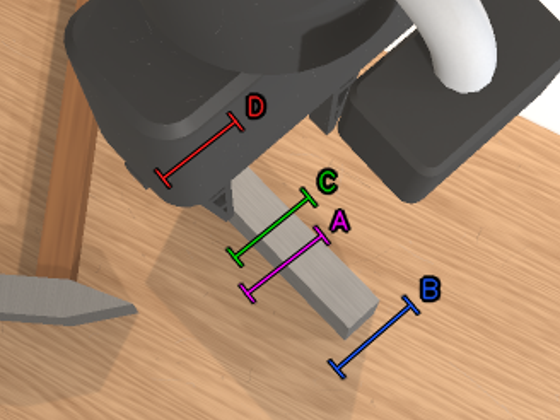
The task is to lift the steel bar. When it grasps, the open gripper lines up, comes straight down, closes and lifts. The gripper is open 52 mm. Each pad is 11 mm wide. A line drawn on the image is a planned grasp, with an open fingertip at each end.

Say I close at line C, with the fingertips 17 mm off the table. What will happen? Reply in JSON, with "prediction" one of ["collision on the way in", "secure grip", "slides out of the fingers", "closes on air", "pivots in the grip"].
{"prediction": "secure grip"}
